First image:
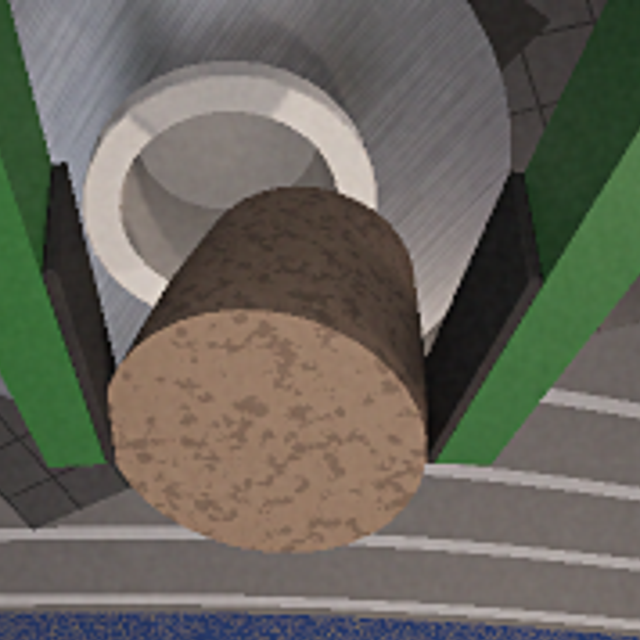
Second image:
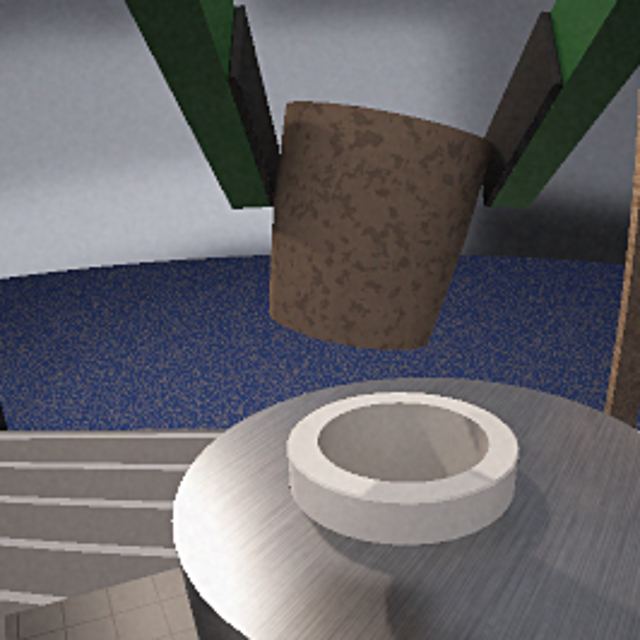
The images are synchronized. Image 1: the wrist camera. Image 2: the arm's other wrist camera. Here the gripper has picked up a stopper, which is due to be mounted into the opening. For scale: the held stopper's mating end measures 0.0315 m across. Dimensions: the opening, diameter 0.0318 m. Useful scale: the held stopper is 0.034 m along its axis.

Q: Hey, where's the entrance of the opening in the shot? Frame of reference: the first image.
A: (229, 207)

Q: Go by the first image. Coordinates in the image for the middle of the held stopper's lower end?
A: (306, 278)

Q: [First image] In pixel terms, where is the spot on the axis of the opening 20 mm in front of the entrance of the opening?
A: (230, 267)

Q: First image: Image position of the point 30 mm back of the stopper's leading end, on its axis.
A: (269, 417)

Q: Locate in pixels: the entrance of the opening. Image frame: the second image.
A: (403, 437)

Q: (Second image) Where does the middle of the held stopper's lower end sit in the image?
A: (349, 323)

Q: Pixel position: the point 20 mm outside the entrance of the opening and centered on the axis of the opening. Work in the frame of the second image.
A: (405, 333)

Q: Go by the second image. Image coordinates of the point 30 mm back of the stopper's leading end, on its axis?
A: (384, 149)

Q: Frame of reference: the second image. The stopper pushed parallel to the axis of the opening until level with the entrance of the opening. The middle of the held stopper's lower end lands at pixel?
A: (351, 437)

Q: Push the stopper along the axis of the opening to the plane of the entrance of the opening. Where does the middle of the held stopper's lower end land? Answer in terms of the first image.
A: (295, 211)

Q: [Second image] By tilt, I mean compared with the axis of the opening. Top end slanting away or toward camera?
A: away

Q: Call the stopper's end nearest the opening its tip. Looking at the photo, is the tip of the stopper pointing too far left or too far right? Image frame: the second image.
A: It's pointing too far left.

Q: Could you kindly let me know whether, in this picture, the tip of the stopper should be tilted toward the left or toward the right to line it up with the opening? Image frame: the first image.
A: The tip should be tilted toward the left.

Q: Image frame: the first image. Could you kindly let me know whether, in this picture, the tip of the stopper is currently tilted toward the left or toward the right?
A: The tip is tilted toward the right.
